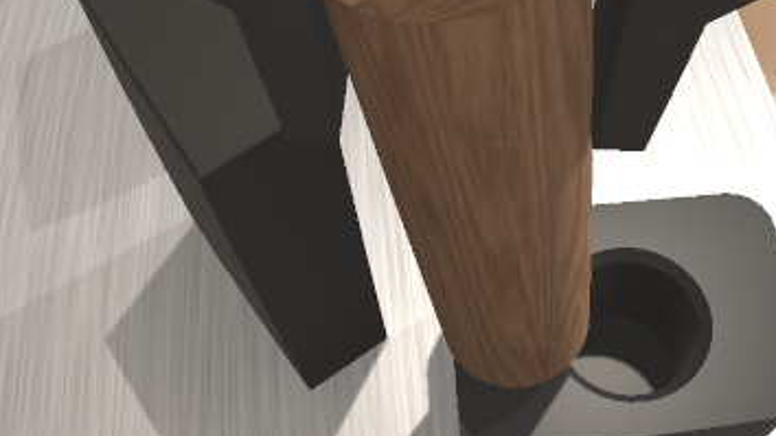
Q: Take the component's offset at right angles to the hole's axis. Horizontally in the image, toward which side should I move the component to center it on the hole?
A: The right.
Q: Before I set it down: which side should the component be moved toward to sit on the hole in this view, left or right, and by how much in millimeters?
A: Right, 19.7 millimeters
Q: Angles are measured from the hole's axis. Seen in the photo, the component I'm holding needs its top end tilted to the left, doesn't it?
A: No
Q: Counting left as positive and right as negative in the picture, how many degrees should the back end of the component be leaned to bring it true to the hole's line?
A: -6°
